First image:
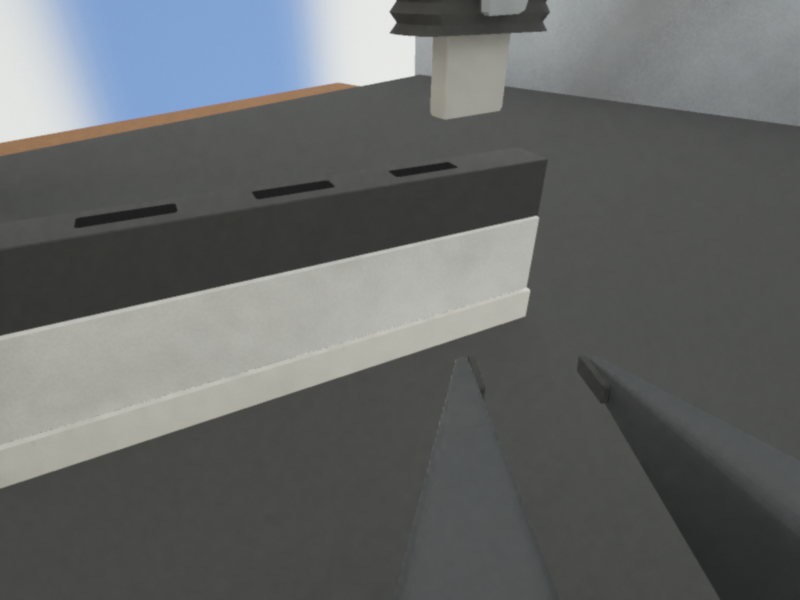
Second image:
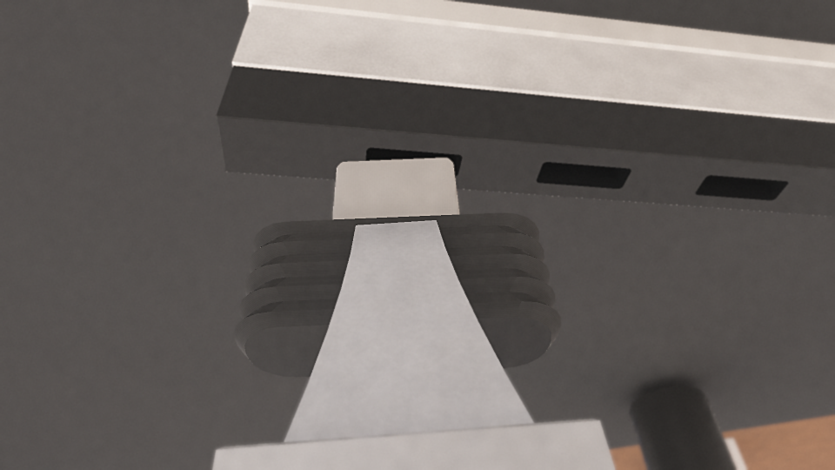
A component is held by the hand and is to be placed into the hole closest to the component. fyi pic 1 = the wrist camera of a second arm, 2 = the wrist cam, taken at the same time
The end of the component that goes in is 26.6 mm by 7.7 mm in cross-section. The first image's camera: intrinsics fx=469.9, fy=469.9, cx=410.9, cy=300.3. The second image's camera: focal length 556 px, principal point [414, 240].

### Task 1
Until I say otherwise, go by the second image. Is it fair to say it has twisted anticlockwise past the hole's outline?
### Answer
Yes
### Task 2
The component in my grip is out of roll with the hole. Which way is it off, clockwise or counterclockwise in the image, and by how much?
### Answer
Counterclockwise, by 9°.
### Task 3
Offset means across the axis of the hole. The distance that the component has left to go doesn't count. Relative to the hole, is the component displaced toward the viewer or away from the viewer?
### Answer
Toward the viewer
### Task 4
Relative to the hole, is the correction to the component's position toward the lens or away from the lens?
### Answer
Away from the lens
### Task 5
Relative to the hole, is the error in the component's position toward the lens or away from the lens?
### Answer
Toward the lens
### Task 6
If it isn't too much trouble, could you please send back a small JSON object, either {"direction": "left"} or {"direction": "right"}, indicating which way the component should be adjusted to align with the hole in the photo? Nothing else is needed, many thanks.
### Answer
{"direction": "right"}
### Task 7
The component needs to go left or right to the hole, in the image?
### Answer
Right
